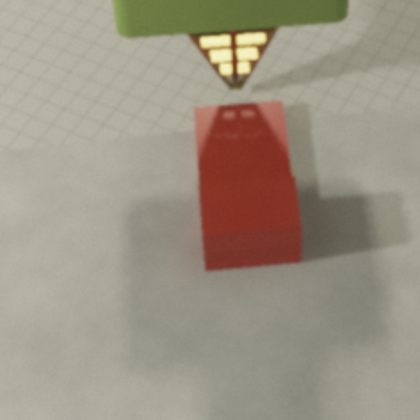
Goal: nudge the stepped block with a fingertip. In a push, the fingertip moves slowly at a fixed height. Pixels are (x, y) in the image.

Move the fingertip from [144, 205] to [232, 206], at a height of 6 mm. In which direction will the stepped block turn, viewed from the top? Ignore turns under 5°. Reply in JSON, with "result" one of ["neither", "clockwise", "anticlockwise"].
{"result": "neither"}
